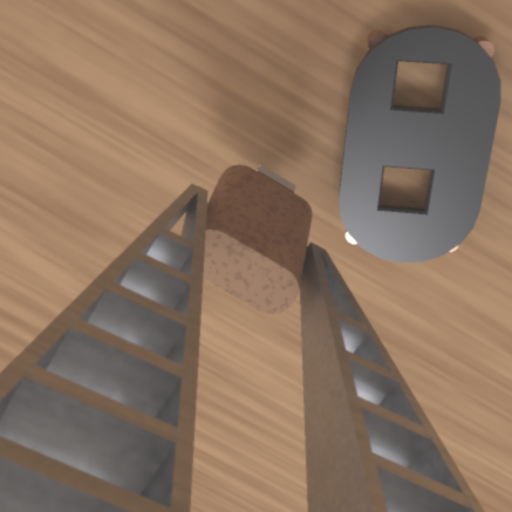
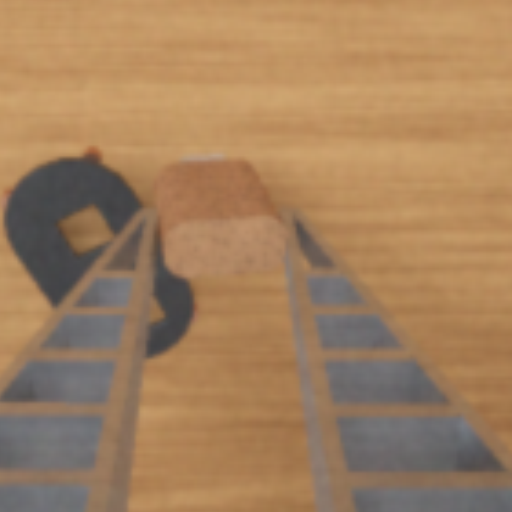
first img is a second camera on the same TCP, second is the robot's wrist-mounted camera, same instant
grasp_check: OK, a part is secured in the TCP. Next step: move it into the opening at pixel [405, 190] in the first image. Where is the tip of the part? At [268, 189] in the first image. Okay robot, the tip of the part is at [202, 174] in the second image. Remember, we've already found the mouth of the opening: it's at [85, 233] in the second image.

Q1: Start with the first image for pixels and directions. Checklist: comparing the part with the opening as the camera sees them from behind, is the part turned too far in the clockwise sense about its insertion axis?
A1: Yes

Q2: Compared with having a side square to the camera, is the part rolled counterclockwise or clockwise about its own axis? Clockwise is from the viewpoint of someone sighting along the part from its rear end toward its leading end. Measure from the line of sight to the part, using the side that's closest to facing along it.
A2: clockwise

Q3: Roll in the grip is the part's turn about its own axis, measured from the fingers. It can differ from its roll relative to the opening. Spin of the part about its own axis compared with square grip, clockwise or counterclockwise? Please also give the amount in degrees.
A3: 0°

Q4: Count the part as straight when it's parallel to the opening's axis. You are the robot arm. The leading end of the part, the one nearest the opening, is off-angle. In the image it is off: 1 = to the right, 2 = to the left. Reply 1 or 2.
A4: 1

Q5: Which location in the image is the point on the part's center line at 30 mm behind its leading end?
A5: [248, 251]

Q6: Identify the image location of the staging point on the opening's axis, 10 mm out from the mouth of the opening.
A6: [410, 209]

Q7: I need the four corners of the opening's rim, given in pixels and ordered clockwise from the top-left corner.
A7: [384, 167], [432, 171], [425, 212], [379, 208]

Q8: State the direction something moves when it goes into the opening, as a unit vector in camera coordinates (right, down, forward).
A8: [0.11, -0.37, 0.92]

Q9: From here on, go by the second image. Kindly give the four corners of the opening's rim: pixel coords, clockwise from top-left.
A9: [53, 225], [93, 205], [116, 241], [77, 260]

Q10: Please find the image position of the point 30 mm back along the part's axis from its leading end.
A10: [220, 229]

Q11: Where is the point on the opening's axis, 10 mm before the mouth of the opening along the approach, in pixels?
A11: [81, 253]

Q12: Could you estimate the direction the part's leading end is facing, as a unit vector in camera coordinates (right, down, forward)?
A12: [-0.10, -0.30, 0.95]

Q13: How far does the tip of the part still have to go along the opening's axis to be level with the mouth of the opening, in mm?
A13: 3 mm

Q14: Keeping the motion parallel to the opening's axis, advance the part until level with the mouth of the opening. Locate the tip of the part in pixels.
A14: [201, 169]

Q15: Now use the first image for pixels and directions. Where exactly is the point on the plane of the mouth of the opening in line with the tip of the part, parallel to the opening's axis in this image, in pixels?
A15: [268, 184]

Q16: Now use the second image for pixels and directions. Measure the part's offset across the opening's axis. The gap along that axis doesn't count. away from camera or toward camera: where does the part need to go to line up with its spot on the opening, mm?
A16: away from camera, 20 mm

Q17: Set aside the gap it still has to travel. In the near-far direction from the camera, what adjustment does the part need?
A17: Move it farther from the camera.
